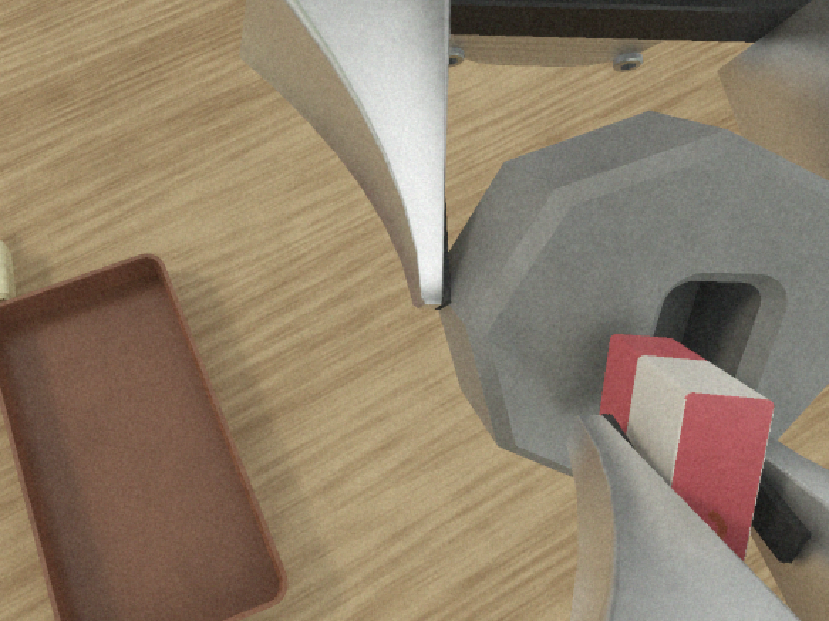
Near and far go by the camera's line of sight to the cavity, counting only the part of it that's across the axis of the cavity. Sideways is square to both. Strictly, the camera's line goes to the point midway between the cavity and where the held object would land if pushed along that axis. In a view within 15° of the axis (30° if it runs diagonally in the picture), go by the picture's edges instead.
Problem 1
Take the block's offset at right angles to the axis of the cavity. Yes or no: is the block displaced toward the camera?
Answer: Yes
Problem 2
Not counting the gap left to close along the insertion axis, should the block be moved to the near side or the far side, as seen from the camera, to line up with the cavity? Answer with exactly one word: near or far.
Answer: far
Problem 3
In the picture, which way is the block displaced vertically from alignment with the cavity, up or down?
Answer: Down
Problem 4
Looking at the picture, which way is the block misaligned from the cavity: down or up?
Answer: Down
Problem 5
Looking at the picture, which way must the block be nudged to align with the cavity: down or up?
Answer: Up
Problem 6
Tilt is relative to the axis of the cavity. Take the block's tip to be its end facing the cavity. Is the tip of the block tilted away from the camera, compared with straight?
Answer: Yes
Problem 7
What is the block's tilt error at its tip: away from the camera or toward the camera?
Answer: The tip is off by 18° away from the camera.
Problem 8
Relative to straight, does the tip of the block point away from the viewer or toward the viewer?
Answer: away
